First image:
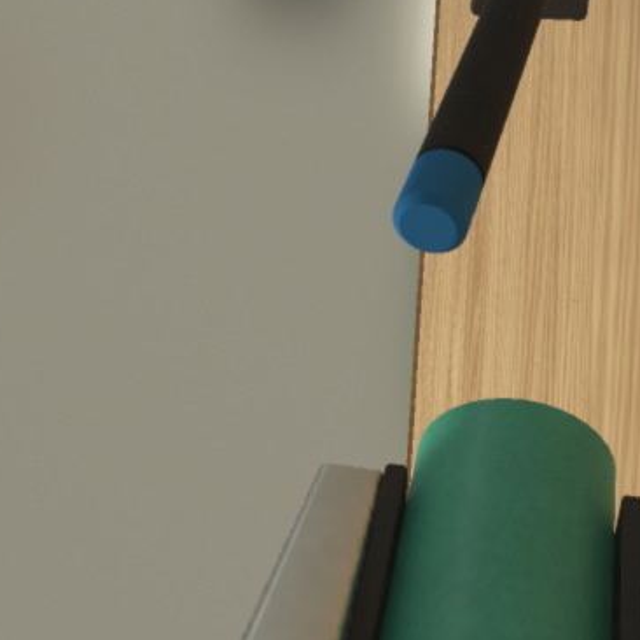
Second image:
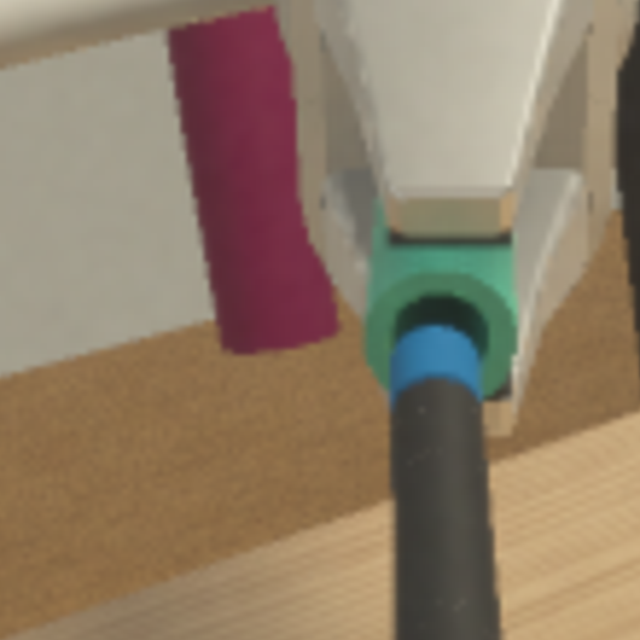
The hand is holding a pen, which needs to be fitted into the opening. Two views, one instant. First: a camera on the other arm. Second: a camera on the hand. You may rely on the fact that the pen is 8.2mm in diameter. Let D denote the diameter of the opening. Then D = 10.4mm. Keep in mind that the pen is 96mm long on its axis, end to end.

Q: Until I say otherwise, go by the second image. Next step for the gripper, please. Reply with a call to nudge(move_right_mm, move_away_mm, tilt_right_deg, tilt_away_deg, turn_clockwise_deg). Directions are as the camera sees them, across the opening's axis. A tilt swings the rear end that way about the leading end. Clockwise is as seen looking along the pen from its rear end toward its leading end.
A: nudge(0.6, 11.7, -3, -5, 0)
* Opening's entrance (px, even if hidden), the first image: (515, 466)
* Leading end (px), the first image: (427, 228)
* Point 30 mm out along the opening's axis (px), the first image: (541, 227)
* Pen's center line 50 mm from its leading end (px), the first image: (513, 9)
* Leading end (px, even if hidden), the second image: (433, 359)
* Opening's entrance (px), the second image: (440, 341)
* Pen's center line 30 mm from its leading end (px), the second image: (444, 561)
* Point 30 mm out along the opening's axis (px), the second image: (436, 484)
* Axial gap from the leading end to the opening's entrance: 27.5 mm
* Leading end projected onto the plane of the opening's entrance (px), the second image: (437, 238)
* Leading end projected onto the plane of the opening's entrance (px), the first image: (376, 446)
